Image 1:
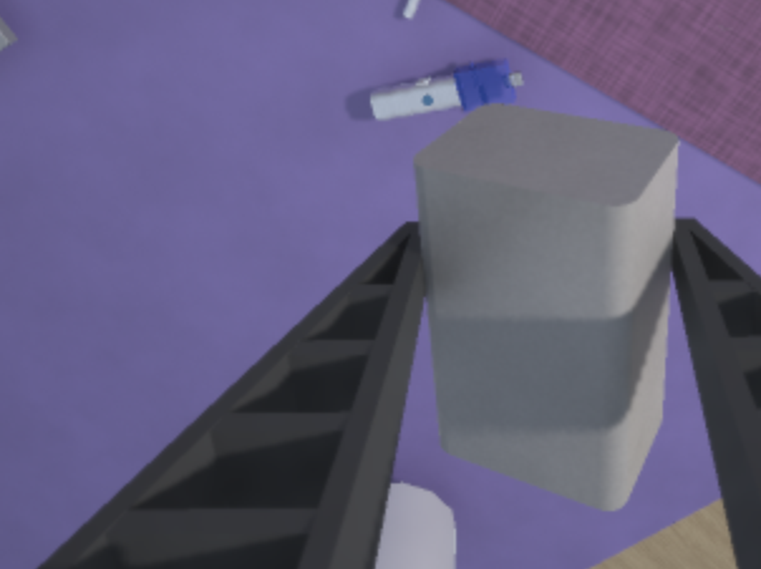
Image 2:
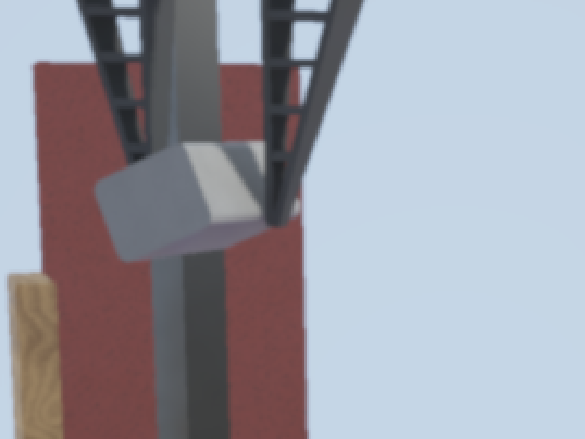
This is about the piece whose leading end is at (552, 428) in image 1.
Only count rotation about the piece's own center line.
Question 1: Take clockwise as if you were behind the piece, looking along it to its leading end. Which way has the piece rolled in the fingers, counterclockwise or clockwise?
clockwise
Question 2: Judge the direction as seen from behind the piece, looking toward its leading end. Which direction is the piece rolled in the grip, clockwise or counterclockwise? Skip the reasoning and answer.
clockwise
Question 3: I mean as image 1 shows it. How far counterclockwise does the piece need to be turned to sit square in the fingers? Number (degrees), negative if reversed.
24
